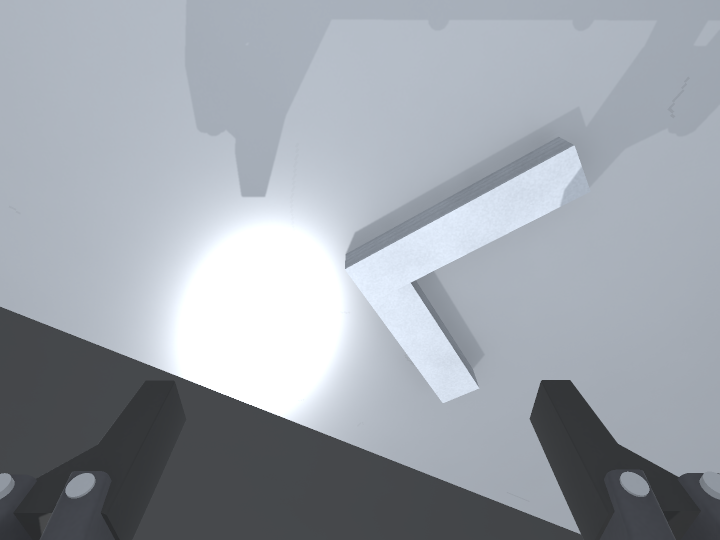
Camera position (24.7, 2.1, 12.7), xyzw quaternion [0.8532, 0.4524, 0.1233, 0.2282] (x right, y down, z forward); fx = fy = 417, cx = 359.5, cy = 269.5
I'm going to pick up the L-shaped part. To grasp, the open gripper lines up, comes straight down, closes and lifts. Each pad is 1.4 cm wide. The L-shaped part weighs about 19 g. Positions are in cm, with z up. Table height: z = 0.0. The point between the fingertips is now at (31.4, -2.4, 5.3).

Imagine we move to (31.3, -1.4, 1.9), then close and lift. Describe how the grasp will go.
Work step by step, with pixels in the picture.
Open fingertips: (240, 303) and (525, 303)
Their height above the table: 1.9 cm
Way in: clear.
Between the pads: nothing. They close 0.9 cm short of it.
Answer: The fingers miss it, and close on air.

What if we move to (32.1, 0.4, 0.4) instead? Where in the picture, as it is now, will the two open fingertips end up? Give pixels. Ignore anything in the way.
(307, 268) and (568, 268)

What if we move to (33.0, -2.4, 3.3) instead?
(243, 382) and (532, 382)
